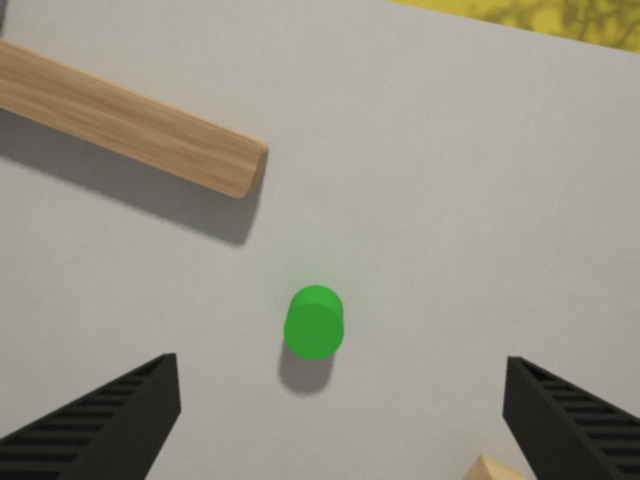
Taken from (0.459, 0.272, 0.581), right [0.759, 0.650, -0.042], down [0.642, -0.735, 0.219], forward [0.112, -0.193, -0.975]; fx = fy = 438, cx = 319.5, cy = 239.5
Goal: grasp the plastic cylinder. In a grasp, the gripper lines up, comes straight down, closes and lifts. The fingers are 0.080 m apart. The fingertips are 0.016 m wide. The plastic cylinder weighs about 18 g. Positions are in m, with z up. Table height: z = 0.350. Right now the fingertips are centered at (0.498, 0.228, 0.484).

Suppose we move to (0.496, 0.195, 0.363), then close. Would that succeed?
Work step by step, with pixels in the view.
Open fingertips: (219, 301) and (370, 301)
Their height above the table: 0.013 m
Way in: clear.
The fingers overlap it by 0.015 m from their tips.
Width at the pads: 0.029 m
Once gripped, the pads press on it about 15° from head-on.
Weight: about 18 g
Center of mass: (315, 320), 0.010 m horizontally from the middle of where it's gripped
The pads can hold that.
Answer: Yes.

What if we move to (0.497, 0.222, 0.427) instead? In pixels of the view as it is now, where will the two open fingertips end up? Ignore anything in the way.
(221, 312) and (434, 313)

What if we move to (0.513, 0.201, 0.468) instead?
(183, 446) and (452, 451)

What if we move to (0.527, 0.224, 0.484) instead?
(257, 463) and (573, 469)
